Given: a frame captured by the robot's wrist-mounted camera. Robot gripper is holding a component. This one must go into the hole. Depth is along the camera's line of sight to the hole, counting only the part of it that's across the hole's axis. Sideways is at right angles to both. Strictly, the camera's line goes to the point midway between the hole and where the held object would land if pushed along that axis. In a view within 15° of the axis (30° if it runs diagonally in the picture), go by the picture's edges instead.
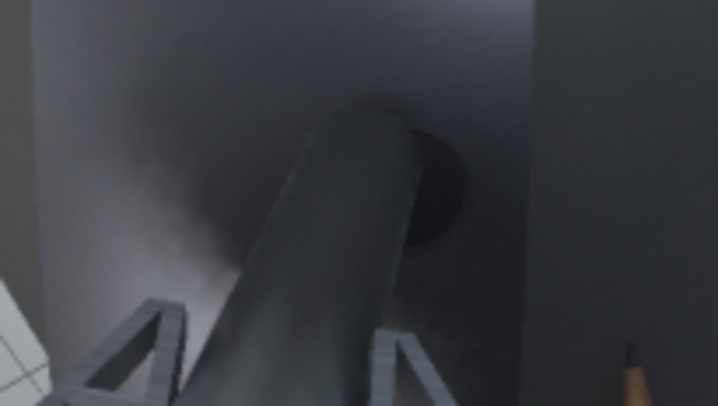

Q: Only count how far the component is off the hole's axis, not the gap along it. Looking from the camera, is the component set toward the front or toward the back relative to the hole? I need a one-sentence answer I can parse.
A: It is set toward the front.
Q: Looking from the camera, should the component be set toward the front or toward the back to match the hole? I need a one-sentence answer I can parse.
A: It should be set toward the back.
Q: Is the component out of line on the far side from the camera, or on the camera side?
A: On the camera side, 3.1 mm.
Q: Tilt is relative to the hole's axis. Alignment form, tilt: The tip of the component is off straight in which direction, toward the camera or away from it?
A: The tip is off straight by 11° toward the camera.
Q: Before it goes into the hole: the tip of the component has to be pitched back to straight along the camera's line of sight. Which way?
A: Away from the lens
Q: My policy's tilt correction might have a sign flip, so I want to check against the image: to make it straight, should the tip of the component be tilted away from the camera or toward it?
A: The tip should be tilted away from the camera.
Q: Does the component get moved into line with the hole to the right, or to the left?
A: right
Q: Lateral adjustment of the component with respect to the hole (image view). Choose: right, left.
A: Right
